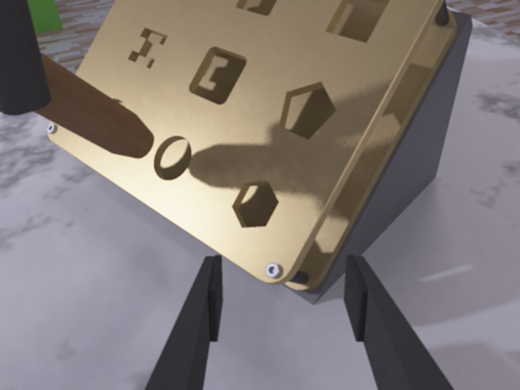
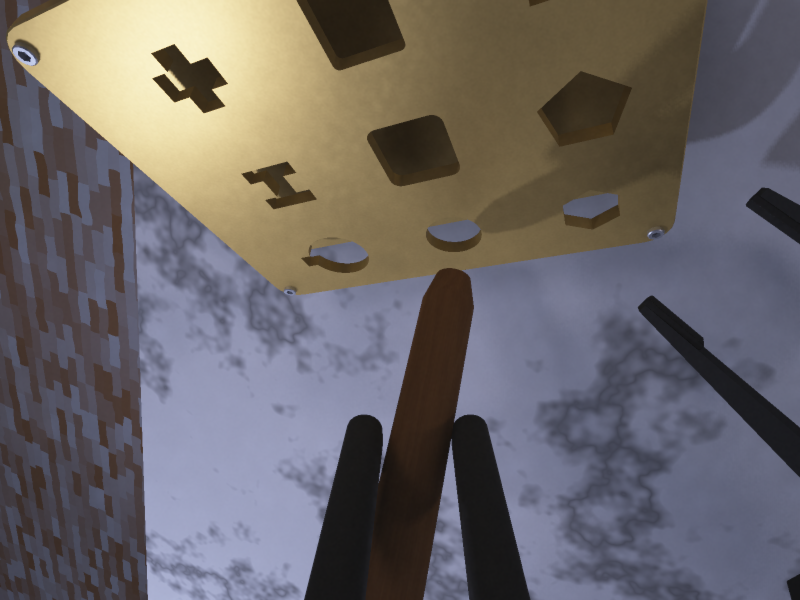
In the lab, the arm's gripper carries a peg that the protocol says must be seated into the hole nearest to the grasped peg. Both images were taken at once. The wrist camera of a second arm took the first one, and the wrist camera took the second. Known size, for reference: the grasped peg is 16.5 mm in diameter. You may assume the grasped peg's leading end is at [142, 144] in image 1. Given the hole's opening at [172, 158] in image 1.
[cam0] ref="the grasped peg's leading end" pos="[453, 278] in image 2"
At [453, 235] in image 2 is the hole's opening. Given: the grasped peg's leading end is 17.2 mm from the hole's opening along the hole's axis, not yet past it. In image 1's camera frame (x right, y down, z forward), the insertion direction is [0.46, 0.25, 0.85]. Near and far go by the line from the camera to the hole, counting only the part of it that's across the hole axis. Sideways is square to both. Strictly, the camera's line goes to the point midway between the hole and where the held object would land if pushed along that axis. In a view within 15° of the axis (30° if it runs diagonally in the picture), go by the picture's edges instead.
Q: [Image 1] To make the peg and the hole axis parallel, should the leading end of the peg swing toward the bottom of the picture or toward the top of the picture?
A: Up
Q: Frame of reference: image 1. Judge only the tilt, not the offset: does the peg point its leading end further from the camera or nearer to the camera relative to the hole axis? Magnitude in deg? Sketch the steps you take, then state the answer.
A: Leading end at [142, 144]
30 mm back along its center line: [75, 105]
If it were straight, that would be at [79, 113]
The difference has a component of 8.0 px further from the camera
At about 1.97 px/mm, that's 8.0 / 1.97 = 4.1 mm
Its back end leans asin(4.1 / 30) = 8° that way, so its leading end points nearer to the camera
=> Nearer, 8°
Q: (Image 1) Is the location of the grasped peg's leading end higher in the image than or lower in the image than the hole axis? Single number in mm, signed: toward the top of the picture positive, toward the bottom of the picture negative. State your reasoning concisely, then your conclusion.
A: Leading end at [142, 144], hole at [172, 158]
Gap along the axis ≈ 17.2 mm
Pushed straight in, it lands at [171, 159]
Its miss has a component of 1.4 px toward the bottom of the picture
Scale that way ≈ 2.5 px/mm
Offset = 1.4 / 2.5 = 0.6 mm
=> -0.6
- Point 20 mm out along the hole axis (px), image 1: [138, 140]
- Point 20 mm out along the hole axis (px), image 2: [452, 284]
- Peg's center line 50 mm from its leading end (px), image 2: [422, 427]
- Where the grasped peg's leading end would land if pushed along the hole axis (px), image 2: [454, 236]
